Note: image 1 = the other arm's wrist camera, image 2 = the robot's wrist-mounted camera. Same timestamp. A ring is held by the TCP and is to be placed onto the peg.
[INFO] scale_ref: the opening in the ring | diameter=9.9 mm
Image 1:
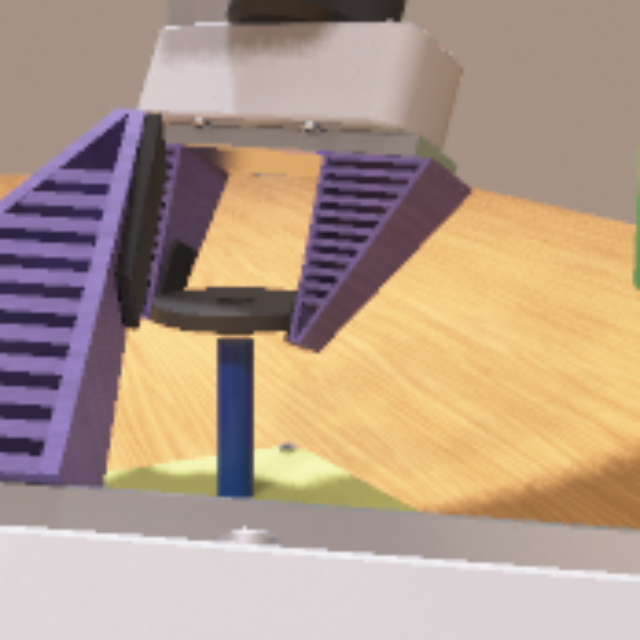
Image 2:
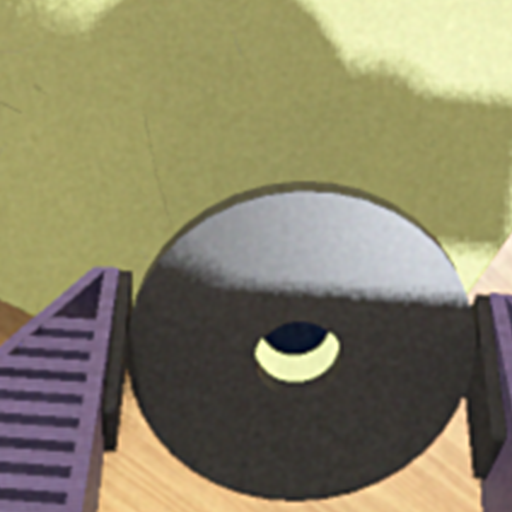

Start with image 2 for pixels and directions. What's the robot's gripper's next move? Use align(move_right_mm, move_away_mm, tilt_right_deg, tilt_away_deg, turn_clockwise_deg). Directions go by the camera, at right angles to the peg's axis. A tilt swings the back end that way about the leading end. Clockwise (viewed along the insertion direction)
align(0.1, -0.1, 0, 0, 0)
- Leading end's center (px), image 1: (235, 317)
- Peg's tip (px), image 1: (235, 339)
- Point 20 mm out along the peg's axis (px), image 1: (235, 258)
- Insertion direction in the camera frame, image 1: [-0.01, 0.98, 0.19]
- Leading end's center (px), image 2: (296, 344)
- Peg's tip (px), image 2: (295, 324)
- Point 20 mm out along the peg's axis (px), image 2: (303, 402)
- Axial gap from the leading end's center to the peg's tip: 6 mm
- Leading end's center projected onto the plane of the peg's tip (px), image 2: (294, 324)
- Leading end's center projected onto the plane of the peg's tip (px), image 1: (235, 339)
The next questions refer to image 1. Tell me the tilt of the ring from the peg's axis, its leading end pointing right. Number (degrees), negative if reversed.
0
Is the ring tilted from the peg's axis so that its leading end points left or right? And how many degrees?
0°
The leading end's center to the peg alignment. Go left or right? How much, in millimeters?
0 mm
